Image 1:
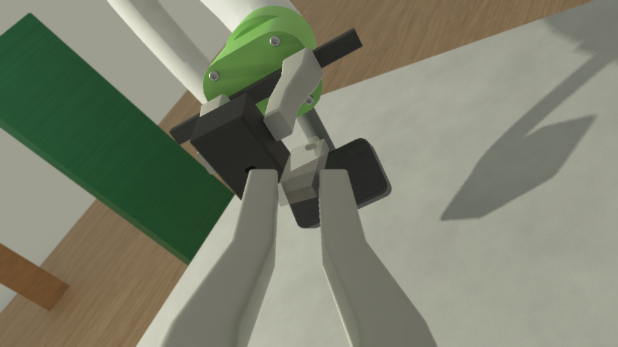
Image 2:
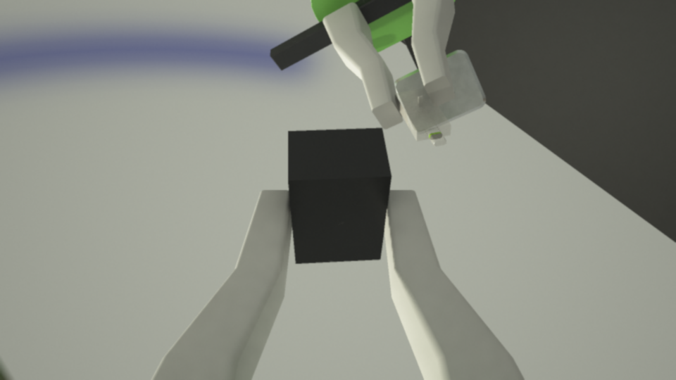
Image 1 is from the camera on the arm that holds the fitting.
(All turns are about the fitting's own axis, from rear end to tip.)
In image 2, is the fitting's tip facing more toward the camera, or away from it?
toward

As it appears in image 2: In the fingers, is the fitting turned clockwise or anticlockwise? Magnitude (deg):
25 degrees clockwise

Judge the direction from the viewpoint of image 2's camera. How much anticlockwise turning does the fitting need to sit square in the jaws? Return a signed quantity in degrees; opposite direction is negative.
25

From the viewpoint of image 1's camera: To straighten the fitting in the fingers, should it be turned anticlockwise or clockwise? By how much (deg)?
25 degrees clockwise
